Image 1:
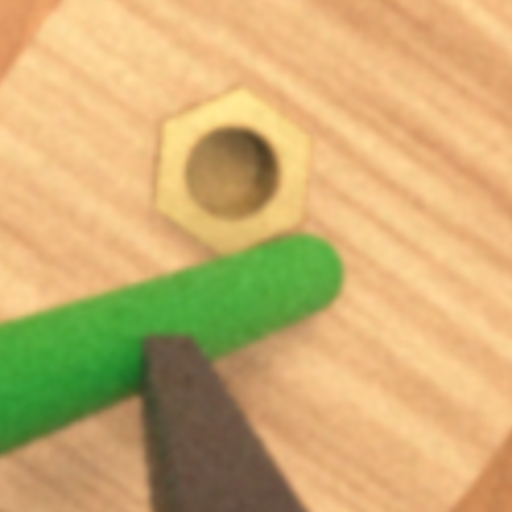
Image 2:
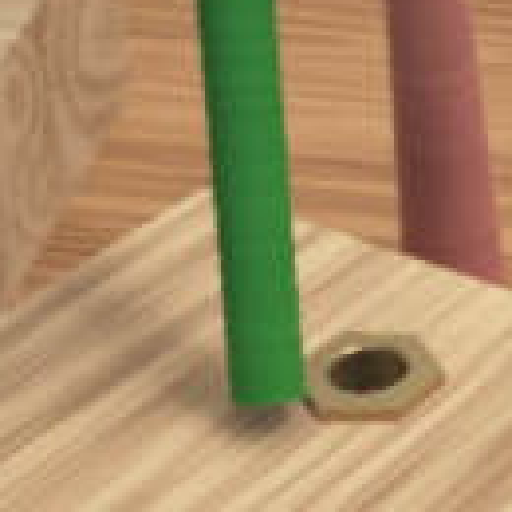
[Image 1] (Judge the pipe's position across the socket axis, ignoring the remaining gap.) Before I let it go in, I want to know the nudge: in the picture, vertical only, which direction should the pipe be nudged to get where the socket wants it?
Up
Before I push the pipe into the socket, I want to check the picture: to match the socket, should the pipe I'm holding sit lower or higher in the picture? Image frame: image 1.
higher
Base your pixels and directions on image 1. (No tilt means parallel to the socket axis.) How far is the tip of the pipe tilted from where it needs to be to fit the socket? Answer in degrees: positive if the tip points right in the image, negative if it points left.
+23°
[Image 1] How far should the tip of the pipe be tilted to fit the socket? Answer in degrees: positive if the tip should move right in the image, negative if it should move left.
-23°
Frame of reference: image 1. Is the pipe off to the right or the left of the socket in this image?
The right
